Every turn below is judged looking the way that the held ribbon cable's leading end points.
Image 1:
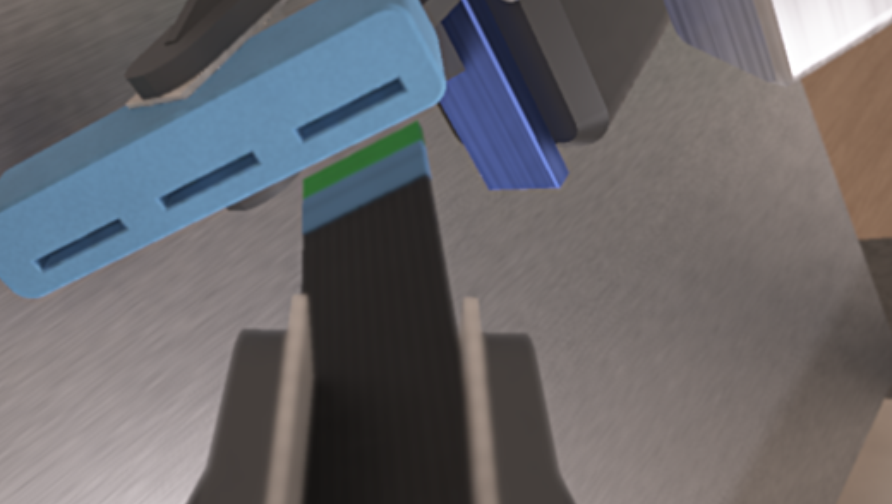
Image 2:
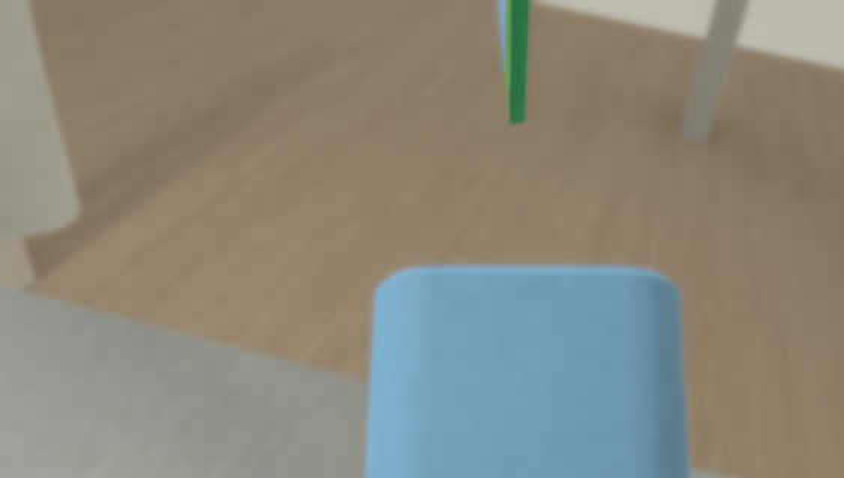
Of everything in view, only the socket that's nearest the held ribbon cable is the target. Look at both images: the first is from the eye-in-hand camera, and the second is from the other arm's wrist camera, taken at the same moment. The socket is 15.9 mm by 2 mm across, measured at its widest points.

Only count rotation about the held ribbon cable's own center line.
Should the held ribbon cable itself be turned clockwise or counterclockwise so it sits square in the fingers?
Clockwise
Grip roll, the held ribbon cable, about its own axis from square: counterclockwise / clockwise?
Counterclockwise
